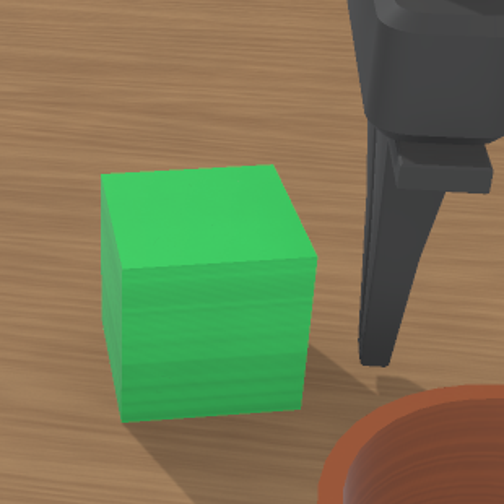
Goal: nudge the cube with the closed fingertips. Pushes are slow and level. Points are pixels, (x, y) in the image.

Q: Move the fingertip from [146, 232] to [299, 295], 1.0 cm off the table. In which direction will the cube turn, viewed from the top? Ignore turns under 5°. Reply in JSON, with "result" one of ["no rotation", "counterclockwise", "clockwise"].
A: {"result": "clockwise"}
